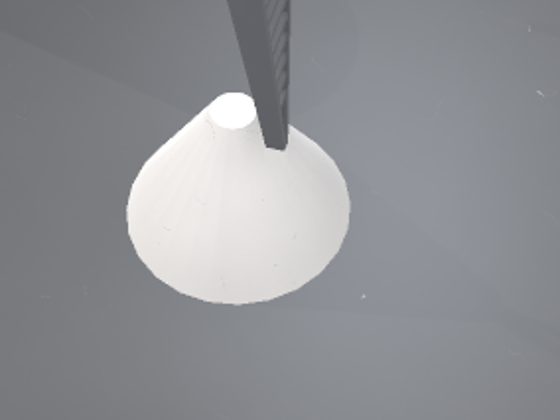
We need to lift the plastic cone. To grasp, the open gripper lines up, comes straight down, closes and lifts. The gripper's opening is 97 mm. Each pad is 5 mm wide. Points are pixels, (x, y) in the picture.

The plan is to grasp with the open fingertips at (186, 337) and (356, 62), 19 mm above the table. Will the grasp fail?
Yes.
